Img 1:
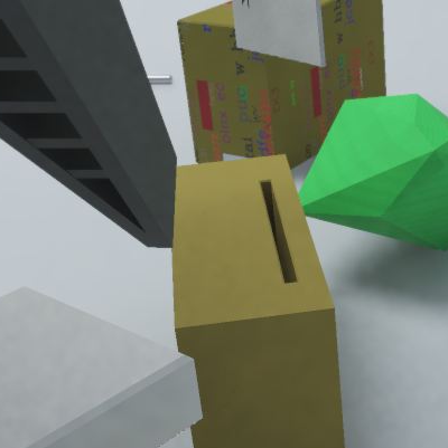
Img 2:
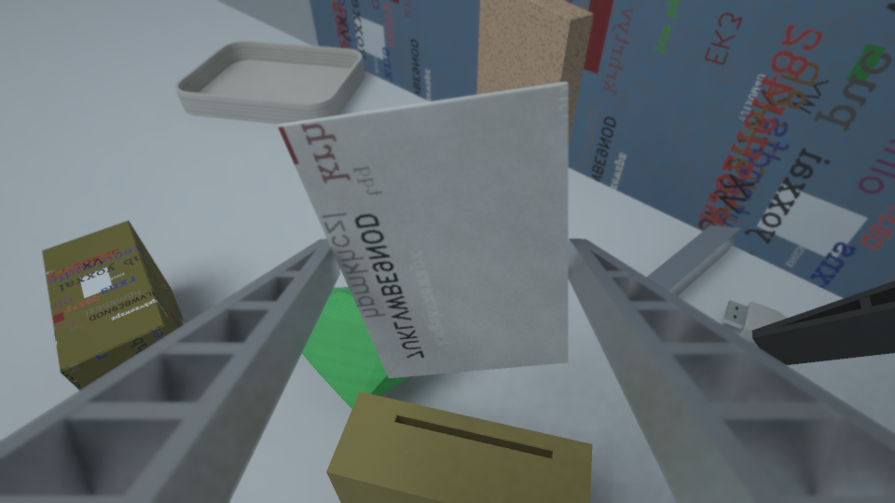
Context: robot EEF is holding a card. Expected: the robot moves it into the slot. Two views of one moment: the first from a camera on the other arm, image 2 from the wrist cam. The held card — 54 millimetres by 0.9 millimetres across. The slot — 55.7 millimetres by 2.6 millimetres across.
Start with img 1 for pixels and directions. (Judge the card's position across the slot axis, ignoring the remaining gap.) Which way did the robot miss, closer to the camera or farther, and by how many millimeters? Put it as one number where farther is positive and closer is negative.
+0.6 mm

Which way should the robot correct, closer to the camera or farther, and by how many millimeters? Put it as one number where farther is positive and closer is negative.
-0.6 mm

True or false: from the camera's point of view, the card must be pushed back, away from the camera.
False

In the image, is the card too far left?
No

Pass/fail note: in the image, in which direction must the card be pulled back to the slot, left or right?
Left

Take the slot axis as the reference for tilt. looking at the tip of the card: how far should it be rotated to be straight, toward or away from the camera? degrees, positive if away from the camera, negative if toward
+9°

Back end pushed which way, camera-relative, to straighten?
Toward the camera.
